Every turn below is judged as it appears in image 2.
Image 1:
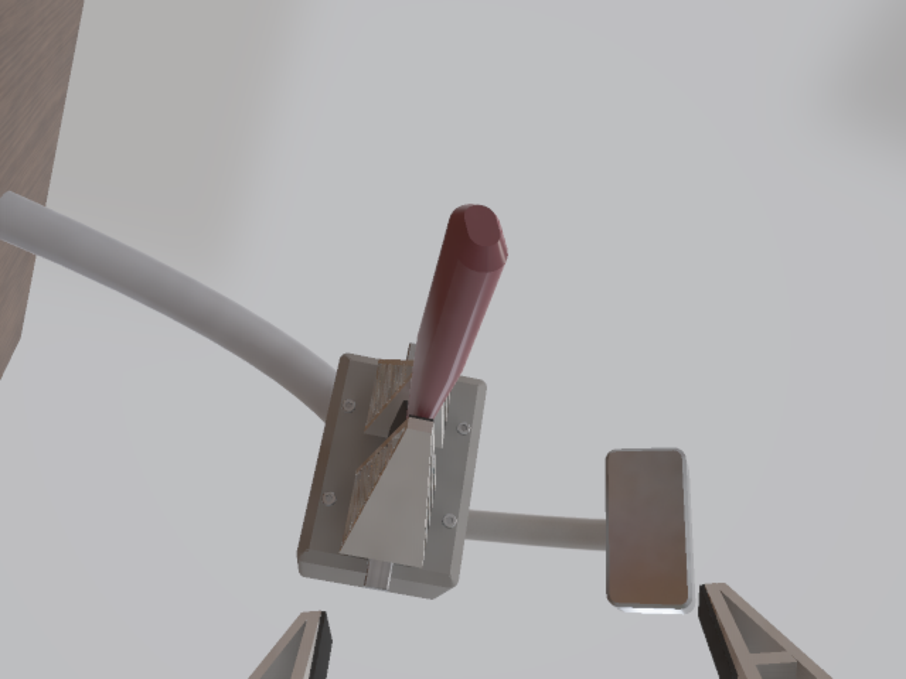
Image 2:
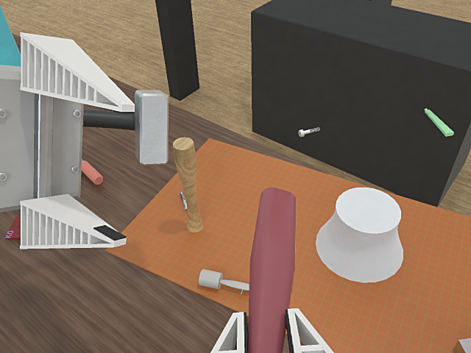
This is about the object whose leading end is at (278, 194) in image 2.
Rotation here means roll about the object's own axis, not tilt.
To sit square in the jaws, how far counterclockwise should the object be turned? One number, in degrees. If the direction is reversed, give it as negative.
19
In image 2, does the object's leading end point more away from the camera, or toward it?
Away
